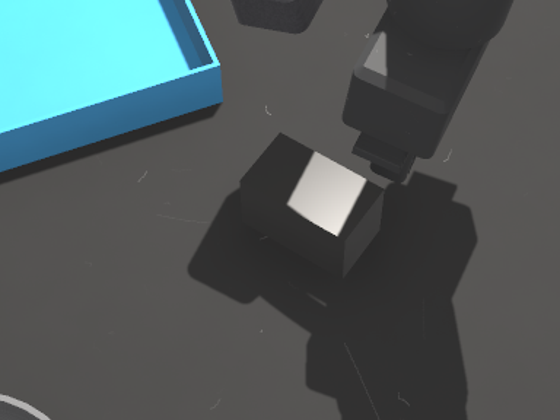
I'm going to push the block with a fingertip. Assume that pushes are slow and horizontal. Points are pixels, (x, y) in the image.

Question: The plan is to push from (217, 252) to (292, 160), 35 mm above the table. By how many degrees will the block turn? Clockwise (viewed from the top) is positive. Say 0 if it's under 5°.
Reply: 49
